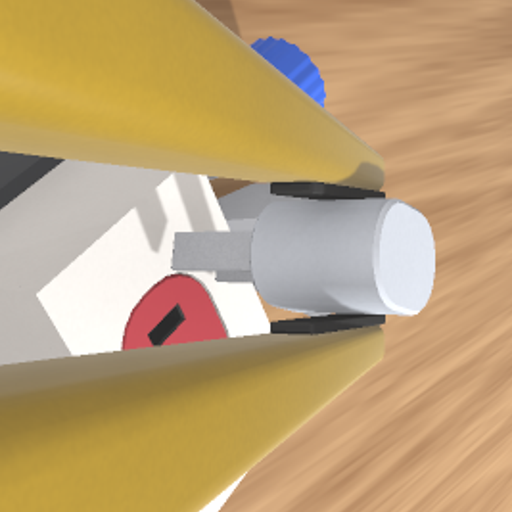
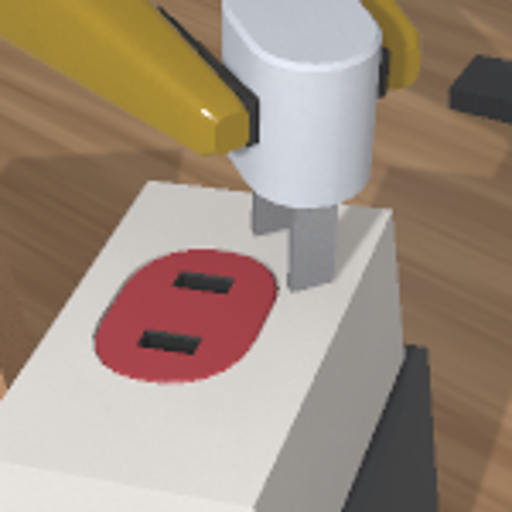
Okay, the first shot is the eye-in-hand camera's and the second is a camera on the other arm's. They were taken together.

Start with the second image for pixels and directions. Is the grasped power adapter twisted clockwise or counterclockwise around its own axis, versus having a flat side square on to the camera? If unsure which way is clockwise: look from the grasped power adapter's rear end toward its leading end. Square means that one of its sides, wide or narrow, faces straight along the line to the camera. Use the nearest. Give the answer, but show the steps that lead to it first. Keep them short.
Across its leading end, its midline runs from (270, 263) to (311, 252)
Square to the camera, that would run from (269, 256) to (313, 258)
So it's rolled about 25° counterclockwise
Final answer: counterclockwise
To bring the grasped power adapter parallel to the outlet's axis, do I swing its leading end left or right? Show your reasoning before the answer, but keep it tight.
Leading end at (291, 257)
30 mm back along its center line: (298, 80)
If it were straight, that would be at (265, 74)
The difference has a component of 31.0 px right
At about 7.85 px/mm, that's 31.0 / 7.85 = 3.9 mm
Its rear end leans asin(3.9 / 30) = 7° that way, so its leading end points left
Final answer: right
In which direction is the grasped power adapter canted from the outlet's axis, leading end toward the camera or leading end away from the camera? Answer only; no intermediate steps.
away
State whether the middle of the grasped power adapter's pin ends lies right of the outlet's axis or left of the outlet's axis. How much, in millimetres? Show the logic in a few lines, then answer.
Leading end at (291, 257), outlet at (186, 311)
Gap along the axis ≈ 1.1 mm
Pushed straight in, it lands at (292, 264)
Its miss has a component of 111.9 px right
Scale that way ≈ 7.19 px/mm
Offset = 111.9 / 7.19 = 15.6 mm
Final answer: right, 15.6 mm
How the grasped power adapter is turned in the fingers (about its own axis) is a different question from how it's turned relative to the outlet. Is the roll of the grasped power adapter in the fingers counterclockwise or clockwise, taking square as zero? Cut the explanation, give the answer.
clockwise
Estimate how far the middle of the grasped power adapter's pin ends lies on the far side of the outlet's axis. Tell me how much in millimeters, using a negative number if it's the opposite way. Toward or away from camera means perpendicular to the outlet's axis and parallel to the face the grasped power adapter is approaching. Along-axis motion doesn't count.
6.4
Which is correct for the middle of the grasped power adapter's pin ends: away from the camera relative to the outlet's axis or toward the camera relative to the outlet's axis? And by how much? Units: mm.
away, 6.4 mm
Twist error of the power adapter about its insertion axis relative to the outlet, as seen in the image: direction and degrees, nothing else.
counterclockwise 43°
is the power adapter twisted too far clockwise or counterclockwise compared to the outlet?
counterclockwise
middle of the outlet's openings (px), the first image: (181, 354)
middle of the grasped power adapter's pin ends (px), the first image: (196, 258)
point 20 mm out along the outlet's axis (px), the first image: (271, 372)
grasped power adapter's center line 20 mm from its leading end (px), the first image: (297, 258)
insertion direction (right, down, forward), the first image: [-0.85, -0.09, 0.53]
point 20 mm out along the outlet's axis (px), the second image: (162, 194)
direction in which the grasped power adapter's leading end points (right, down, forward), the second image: [-0.05, 0.71, 0.70]
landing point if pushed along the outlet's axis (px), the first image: (192, 257)
